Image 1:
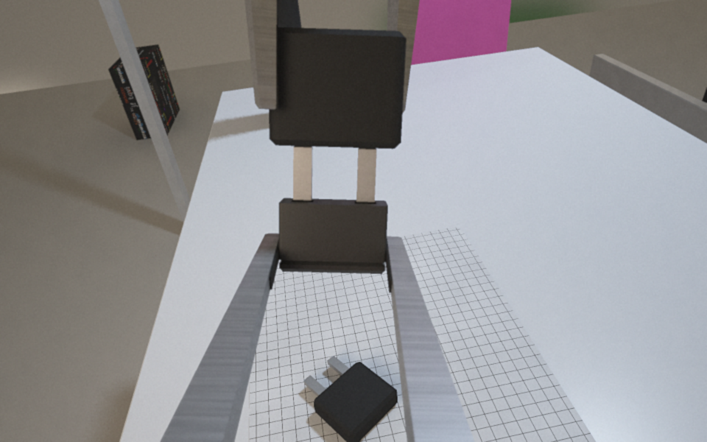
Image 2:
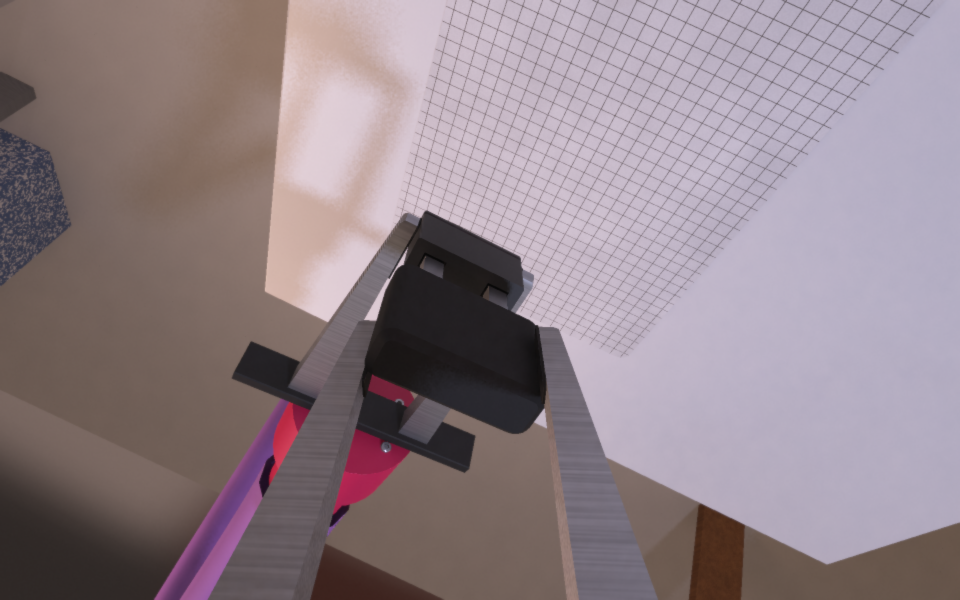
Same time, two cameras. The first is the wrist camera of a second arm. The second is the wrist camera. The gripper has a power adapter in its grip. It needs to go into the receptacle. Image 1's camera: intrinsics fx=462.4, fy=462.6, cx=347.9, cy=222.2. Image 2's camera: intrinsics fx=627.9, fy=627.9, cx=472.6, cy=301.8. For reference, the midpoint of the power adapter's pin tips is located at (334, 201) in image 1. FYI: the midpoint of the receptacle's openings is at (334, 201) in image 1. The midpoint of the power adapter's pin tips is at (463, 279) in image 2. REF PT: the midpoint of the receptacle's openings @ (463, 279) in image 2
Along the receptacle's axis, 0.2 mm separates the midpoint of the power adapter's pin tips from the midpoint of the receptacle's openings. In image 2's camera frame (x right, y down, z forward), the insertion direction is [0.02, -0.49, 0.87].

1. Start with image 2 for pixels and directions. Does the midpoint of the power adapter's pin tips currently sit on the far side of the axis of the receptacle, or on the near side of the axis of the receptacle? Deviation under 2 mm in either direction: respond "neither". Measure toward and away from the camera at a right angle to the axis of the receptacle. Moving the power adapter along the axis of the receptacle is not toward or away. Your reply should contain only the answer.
neither
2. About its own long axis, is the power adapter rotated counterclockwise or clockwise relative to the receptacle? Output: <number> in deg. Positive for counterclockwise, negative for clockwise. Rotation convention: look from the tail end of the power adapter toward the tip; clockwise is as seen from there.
0
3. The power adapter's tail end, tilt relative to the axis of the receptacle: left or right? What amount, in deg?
0°
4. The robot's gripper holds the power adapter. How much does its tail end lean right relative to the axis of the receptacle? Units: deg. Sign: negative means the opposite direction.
0
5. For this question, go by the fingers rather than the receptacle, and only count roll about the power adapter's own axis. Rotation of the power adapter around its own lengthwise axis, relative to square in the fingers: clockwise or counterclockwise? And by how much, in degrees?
clockwise, 26°
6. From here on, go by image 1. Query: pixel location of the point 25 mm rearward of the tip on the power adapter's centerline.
(335, 128)
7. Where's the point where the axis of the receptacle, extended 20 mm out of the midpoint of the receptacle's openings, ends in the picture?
(335, 143)
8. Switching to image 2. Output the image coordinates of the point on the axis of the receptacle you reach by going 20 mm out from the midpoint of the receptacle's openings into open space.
(461, 311)
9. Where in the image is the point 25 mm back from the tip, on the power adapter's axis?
(461, 320)
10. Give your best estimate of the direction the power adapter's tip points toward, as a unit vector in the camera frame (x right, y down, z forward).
[0.02, -0.49, 0.87]
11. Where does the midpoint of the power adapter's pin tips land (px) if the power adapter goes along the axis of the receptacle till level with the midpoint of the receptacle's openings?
(463, 279)
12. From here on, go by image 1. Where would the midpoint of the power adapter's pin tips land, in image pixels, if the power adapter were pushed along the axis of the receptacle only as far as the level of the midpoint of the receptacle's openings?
(334, 201)
